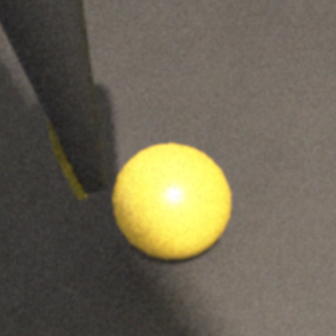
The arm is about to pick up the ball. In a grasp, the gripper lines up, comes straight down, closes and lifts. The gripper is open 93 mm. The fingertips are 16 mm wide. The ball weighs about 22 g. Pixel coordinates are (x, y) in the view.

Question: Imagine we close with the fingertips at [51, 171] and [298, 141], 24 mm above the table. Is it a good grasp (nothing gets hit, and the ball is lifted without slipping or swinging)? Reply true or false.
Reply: false
